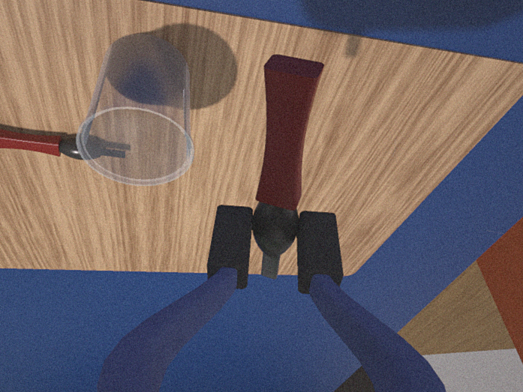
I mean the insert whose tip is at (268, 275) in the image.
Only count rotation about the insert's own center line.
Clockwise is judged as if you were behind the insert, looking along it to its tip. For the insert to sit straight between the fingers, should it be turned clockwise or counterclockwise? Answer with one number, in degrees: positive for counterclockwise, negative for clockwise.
16.1

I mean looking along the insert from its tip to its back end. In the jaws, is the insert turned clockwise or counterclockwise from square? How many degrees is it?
16.1° counterclockwise

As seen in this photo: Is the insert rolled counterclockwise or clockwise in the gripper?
Clockwise
